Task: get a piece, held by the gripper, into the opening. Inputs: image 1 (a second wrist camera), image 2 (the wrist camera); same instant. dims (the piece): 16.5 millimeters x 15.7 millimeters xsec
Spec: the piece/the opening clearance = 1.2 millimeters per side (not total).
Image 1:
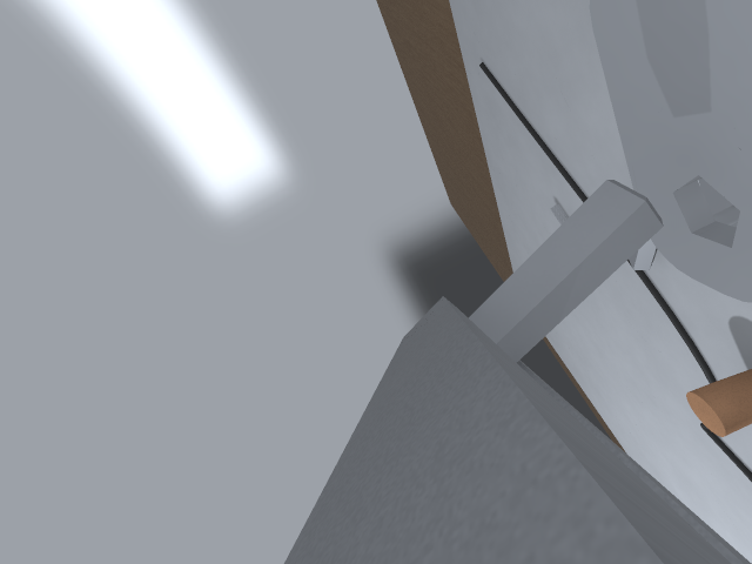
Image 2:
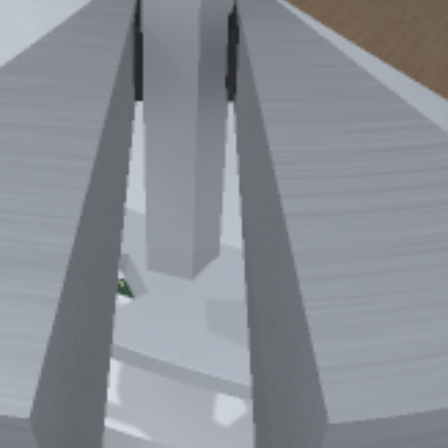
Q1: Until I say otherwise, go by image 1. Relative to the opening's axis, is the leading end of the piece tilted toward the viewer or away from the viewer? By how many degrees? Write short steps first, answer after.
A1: If it were straight, the piece would be seen about 64° from end-on
It's seen about 74° from end-on
Its back end leans 74 - 64 = 10° away from the viewer, so its leading end points toward the viewer
Answer: 10 deg toward
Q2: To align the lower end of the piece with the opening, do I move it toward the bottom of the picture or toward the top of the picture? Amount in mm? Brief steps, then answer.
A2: Leading end at x=634, y=200, opening at x=705, y=212
Gap along the axis ≈ 15.3 mm
Pushed straight in, it lands at x=697, y=168
Its miss has a component of 43.5 px toward the top of the picture
Scale that way ≈ 4.32 px/mm
Offset = 43.5 / 4.32 = 10.1 mm
Answer: 10.1 mm down
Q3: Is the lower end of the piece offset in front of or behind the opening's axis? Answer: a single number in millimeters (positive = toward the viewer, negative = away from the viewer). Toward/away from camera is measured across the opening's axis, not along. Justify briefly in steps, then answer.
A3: Image 1: leading end at x=634, y=200, opening at x=705, y=212
Image 2: leading end at x=180, y=257, opening at x=108, y=276
Let g be the gap along the axis, d the offset away from image 1's camera, and s the offset downward in image 1
s ≈ -10.1 mm
In image 1 it looks 9.5 mm out along the axis: 0.86 g + 0.52 d + 0.02 s = 9.5
In image 2 it looks 11.8 mm across the axis (right is positive): -0.67 d - 0.74 s = 11.8
Solving: g = 15.2 mm, d = -6.5 mm
Answer: 6.5
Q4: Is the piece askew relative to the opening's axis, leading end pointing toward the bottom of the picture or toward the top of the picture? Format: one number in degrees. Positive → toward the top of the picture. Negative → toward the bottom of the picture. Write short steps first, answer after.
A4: Leading end at x=634, y=200
30 mm back along its center line: x=540, y=290
If it were straight, that would be at x=517, y=258
The difference has a component of 38.7 px toward the bottom of the picture
At about 4.06 px/mm, that's 38.7 / 4.06 = 9.5 mm
Its back end leans asin(9.5 / 30) = 18° that way, so its leading end points toward the top of the picture
Answer: 18
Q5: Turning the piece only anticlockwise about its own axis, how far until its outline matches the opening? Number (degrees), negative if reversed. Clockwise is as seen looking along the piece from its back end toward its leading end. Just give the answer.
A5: -7
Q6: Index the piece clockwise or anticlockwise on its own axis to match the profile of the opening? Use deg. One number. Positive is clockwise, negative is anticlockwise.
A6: 7
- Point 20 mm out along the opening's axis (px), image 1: x=626, y=250
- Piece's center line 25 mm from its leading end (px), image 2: x=181, y=177
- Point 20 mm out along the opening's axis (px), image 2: x=137, y=226
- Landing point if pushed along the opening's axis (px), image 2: x=155, y=293
